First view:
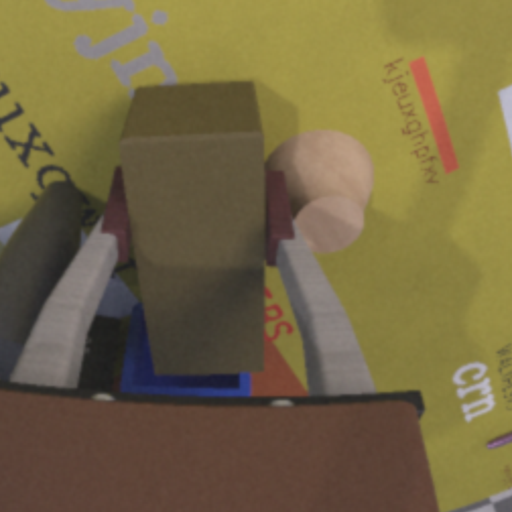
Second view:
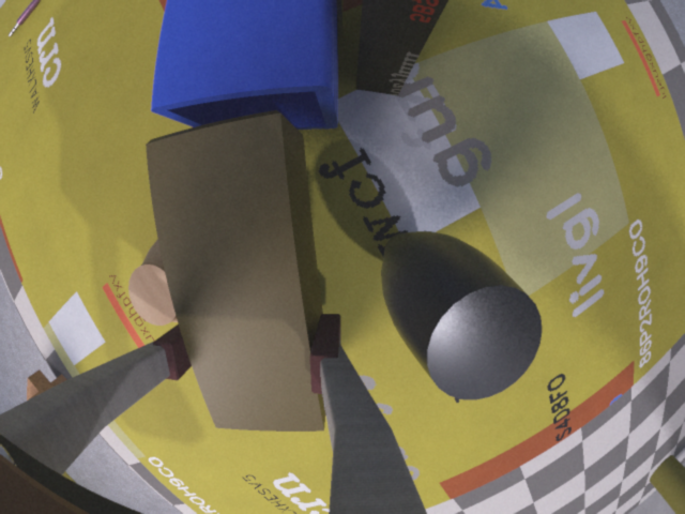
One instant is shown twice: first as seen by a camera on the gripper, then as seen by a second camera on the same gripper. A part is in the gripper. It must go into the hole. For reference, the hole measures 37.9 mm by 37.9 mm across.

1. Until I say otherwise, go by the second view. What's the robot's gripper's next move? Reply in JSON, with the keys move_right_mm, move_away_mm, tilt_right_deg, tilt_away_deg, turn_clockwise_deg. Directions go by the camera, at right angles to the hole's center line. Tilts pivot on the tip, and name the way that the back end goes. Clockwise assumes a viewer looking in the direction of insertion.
{"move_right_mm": 7.1, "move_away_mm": -4.2, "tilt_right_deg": -6, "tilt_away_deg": -1, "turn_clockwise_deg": 0}
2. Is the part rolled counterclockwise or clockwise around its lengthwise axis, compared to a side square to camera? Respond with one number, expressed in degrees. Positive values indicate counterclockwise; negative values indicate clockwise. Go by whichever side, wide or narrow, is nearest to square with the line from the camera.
+20
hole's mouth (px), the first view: (187, 347)
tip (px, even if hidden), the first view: (209, 338)
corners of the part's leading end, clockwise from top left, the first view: (165, 307), (254, 303), (260, 371), (159, 374)
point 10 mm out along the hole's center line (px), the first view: (188, 330)
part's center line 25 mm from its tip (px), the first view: (206, 288)
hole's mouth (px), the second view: (256, 116)
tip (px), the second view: (232, 132)
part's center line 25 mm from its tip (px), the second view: (241, 213)
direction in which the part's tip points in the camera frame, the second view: [-0.09, -0.96, -0.26]
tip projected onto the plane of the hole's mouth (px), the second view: (233, 120)
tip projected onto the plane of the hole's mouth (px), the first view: (209, 344)
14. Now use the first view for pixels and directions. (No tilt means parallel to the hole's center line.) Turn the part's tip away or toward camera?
away
